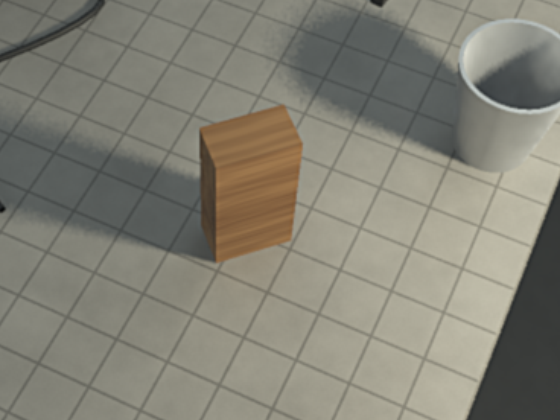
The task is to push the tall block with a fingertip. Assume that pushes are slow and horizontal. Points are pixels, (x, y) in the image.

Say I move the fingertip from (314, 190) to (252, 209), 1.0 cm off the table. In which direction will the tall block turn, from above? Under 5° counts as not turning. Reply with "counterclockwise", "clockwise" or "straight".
counterclockwise
